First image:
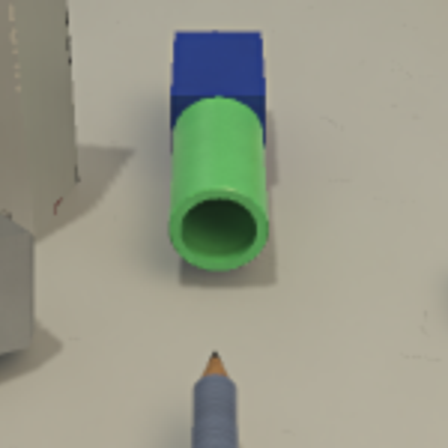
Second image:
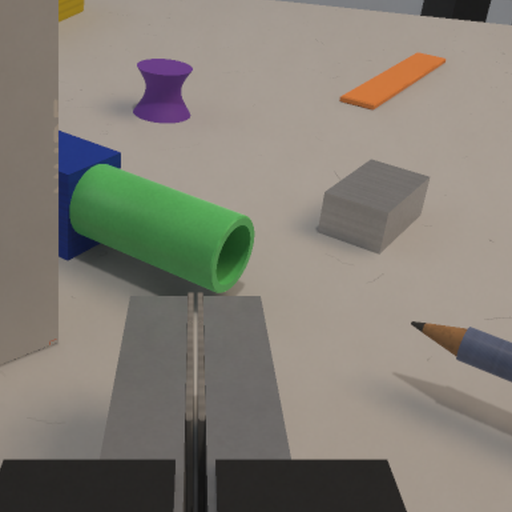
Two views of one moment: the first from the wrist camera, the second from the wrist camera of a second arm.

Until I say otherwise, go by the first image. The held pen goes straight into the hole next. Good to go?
Yes. It's lined up and straight, so guide it straight in.
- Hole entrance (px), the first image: (218, 230)
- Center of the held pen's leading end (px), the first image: (215, 353)
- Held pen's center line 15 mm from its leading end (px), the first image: (215, 407)
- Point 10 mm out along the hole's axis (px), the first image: (218, 257)
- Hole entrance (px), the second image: (233, 255)
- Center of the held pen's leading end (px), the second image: (411, 322)
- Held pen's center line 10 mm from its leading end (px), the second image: (459, 341)
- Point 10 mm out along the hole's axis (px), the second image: (271, 270)
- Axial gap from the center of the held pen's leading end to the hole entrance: 43 mm
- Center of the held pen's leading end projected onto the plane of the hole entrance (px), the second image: (232, 251)
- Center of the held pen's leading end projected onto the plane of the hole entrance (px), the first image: (215, 225)
